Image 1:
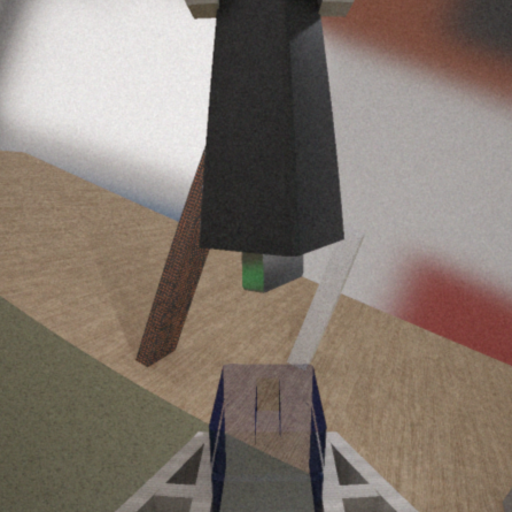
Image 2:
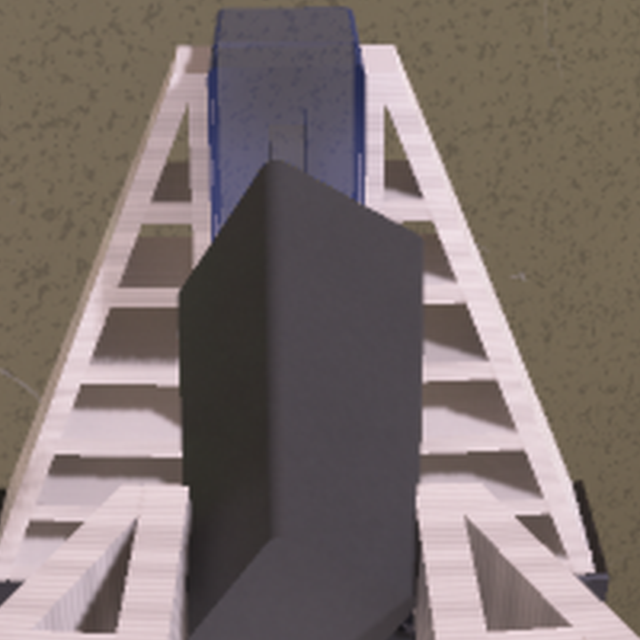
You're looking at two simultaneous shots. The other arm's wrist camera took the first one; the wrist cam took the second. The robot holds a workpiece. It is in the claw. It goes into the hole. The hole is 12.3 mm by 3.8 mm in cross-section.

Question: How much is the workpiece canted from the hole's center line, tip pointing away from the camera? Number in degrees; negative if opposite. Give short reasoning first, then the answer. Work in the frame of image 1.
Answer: If it were straight, the workpiece would be seen about 77° from end-on
It's seen about 76° from end-on
Its back end leans 77 - 76 = 1° closer to the camera, so its tip points farther from the camera
=> 1
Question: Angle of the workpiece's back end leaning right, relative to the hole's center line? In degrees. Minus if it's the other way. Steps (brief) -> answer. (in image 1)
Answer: Tip at (274, 283)
30 mm back along its center line: (271, 82)
If it were straight, that would be at (274, 83)
The difference has a component of 2.7 px left
At about 6.76 px/mm, that's 2.7 / 6.76 = 0.4 mm
Its back end leans asin(0.4 / 30) = 1° that way, so its tip points right
=> -1
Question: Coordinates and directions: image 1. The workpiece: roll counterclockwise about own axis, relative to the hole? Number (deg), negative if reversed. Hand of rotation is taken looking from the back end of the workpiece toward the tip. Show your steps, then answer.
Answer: Across its tip, its midline runs from (265, 281) to (284, 284)
Matched to the hole, that would run from (263, 283) to (285, 283)
So it's rolled about 32° clockwise
=> -32
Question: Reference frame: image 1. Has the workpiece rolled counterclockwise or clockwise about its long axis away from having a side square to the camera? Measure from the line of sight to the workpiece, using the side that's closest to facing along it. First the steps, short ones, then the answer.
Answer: Across its tip, its midline runs from (265, 281) to (284, 284)
Square to the camera, that would run from (263, 283) to (285, 283)
So it's rolled about 31° clockwise
=> Clockwise
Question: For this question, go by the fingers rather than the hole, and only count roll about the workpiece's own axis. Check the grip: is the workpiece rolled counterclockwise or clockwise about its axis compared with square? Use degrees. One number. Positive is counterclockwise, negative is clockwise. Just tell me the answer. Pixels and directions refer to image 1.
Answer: -32
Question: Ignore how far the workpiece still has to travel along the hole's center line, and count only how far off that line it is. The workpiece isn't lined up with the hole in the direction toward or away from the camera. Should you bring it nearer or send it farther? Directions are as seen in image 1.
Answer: Nearer
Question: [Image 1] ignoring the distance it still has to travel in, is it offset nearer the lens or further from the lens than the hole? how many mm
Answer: further from the lens, 1.0 mm
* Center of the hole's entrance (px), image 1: (267, 393)
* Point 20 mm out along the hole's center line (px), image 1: (268, 270)
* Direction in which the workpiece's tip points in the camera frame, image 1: [0.02, 0.99, 0.14]
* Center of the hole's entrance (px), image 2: (287, 178)
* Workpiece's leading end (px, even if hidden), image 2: (299, 242)
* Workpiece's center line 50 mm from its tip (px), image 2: (301, 602)
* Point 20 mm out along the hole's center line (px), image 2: (289, 262)
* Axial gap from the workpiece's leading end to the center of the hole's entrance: 17.9 mm
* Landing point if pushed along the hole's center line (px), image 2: (297, 169)
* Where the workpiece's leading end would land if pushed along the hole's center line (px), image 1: (274, 390)
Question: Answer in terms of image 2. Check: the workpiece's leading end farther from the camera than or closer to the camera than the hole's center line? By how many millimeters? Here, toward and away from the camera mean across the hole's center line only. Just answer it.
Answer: Closer, 1.0 mm
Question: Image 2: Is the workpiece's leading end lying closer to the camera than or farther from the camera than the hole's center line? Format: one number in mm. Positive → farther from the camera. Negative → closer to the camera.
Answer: -1.0
